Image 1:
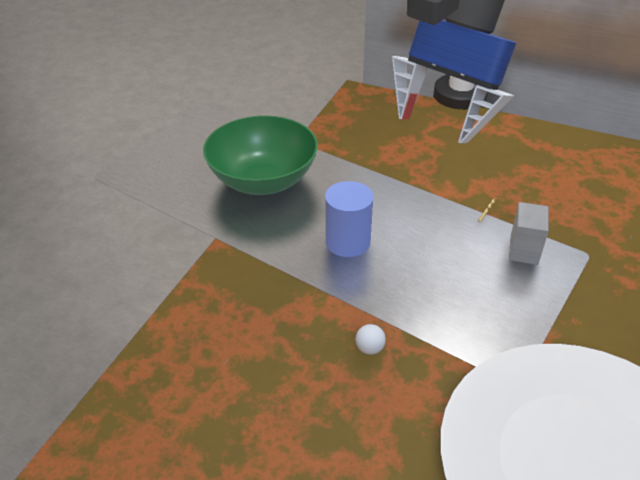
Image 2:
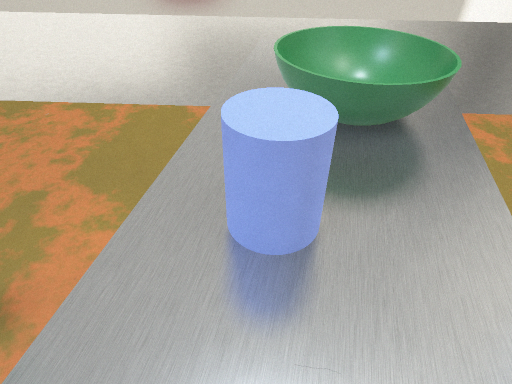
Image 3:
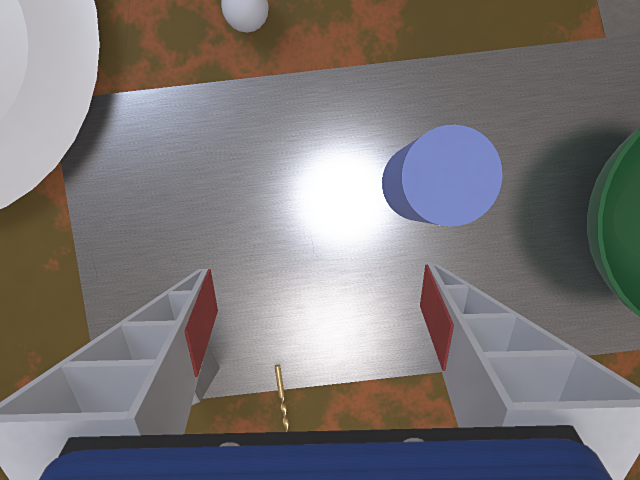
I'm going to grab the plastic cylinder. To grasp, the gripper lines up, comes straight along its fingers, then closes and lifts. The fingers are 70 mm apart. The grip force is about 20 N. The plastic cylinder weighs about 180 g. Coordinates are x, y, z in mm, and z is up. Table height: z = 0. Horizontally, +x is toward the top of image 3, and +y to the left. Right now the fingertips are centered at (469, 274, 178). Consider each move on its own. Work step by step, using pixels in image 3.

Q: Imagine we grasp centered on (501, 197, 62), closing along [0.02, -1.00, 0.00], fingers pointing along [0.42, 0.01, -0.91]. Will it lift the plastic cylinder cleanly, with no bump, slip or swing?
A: Open fingertips: (387, 198) and (502, 196)
Their height above the table: 62 mm
Way in: clear.
The fingers overlap it by 18 mm from their tips.
Width at the pads: 56 mm
Once gripped, the pads press on it about 10° from head-on.
Weight: about 180 g
Center of mass: (433, 179)
The pads can hold that.
Answer: Yes.

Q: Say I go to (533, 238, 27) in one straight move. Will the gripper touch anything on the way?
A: Path of the gripper's tip: (318, 287) to (369, 150)
Height above the table: 178 mm to 27 mm
After 112 mm, a finger hits the plastic cylinder at (424, 190).
Answer: Yes

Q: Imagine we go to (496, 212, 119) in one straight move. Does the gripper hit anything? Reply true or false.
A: Path of the gripper's tip: (318, 287) to (449, 207)
Height above the table: 178 mm to 119 mm
Nothing is in the way.
Answer: false

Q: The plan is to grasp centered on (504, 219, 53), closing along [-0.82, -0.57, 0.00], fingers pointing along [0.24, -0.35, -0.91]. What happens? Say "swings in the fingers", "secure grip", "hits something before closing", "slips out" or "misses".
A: Open fingertips: (373, 146) and (435, 238)
Their height above the table: 53 mm
Way in: clear.
The fingers overlap it by 22 mm from their tips.
They meet a corner or a slope.
That's too steep for friction to hold.
Answer: slips out

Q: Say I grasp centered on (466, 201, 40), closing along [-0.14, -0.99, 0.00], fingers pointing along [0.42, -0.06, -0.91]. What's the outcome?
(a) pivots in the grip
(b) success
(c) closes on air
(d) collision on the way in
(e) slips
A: Open fingertips: (374, 242) and (477, 256)
Their height above the table: 40 mm
Way in: clear.
Between the pads: nothing. They close 11 mm to the side of it.
Answer: c

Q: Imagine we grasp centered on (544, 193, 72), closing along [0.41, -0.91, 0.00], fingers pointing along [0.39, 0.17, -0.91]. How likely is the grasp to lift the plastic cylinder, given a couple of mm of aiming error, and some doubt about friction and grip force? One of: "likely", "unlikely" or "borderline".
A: Open fingertips: (403, 147) and (515, 96)
Their height above the table: 72 mm
Way in: a finger hits the plastic cylinder at (406, 165).
Answer: unlikely

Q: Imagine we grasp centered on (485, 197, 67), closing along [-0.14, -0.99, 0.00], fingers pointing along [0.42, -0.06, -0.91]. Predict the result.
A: Open fingertips: (387, 215) and (502, 231)
Their height above the table: 67 mm
Way in: clear.
The fingers overlap it by 8 mm from their tips.
They meet a corner or a slope.
That's too steep for friction to hold.
Answer: It slips out as the fingers close.
